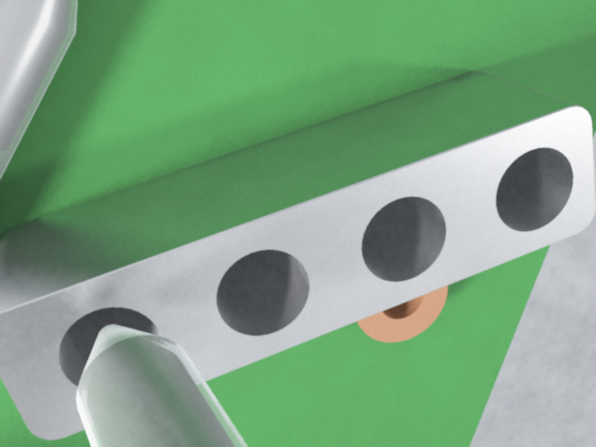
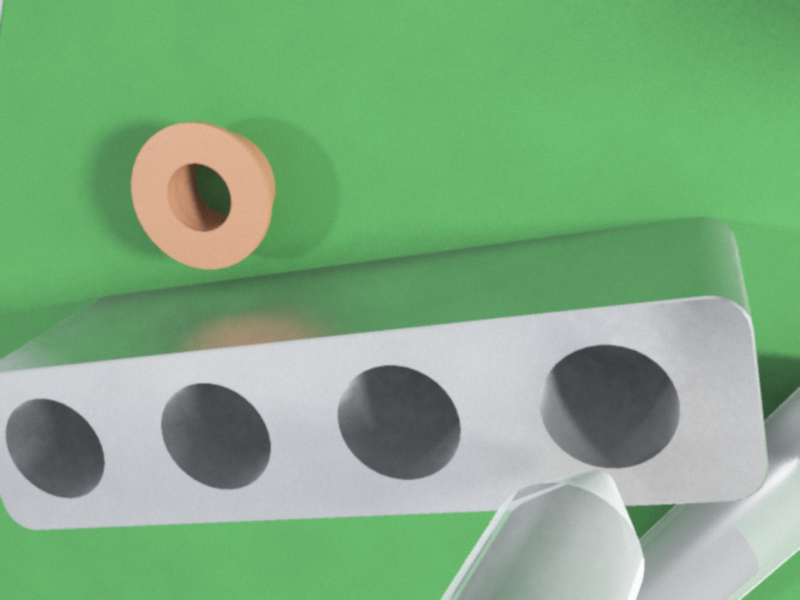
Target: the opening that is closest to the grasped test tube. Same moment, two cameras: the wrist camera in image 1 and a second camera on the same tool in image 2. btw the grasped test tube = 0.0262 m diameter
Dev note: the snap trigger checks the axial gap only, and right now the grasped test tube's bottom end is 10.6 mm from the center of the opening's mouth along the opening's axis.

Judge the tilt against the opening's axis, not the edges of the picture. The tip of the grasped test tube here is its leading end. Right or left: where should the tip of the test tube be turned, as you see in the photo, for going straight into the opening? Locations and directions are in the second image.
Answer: left
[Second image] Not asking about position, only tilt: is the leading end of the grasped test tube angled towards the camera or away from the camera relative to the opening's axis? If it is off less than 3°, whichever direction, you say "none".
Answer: none
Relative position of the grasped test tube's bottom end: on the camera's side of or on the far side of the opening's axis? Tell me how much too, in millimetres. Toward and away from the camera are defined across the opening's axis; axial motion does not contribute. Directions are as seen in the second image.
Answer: Far side, 11.2 mm
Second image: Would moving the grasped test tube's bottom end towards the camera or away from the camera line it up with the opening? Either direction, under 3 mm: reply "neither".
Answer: Towards
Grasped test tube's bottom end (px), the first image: (111, 336)
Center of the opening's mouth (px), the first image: (111, 351)
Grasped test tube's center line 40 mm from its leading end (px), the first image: (158, 431)
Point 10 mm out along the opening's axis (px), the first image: (114, 372)
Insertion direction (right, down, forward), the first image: [-0.30, -0.37, 0.88]
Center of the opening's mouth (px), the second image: (608, 408)
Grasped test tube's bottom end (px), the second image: (598, 485)
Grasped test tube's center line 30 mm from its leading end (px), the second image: (554, 573)
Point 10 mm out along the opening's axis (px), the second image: (605, 431)
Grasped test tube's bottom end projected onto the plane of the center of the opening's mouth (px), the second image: (601, 457)
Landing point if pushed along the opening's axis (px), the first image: (107, 315)
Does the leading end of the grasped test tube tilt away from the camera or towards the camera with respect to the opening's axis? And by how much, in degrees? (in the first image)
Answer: Towards, 1°
